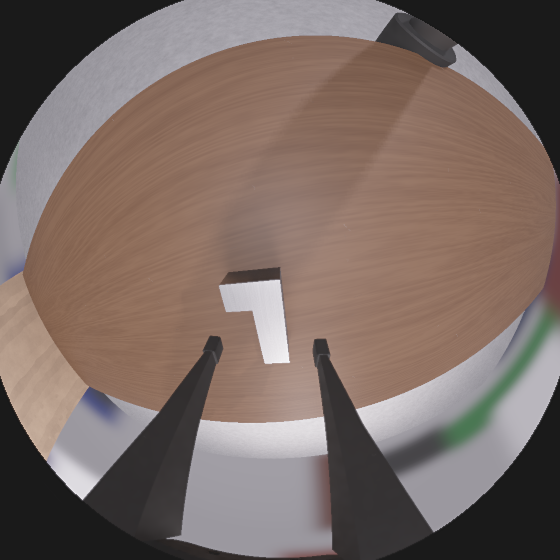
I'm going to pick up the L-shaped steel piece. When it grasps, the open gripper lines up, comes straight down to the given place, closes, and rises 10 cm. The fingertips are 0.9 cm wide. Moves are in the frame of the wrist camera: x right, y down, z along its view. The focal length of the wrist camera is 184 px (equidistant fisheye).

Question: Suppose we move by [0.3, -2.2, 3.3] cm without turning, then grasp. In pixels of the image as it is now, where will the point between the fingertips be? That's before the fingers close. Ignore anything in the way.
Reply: [272, 305]

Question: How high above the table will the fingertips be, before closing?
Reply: 1.1 cm

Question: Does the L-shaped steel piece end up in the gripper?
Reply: No

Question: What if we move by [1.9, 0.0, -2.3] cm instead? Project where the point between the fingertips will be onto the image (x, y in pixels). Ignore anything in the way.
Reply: [299, 359]

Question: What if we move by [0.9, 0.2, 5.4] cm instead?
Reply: [280, 327]

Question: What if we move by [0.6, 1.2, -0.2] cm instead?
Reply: [276, 362]

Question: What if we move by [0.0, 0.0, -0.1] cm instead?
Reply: [266, 345]

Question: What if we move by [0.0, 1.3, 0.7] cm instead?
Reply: [268, 359]

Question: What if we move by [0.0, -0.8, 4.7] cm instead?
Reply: [270, 319]

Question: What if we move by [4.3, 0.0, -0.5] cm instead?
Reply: [333, 346]
